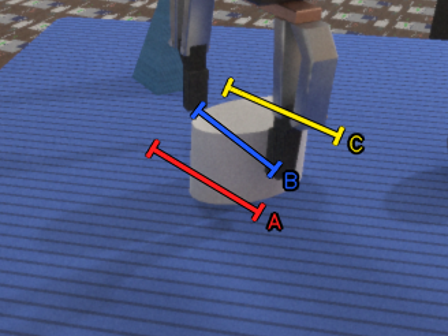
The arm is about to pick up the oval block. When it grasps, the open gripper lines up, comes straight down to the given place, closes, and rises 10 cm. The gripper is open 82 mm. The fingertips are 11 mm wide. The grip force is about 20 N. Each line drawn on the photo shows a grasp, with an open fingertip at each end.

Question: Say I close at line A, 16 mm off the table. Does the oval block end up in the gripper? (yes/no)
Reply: no
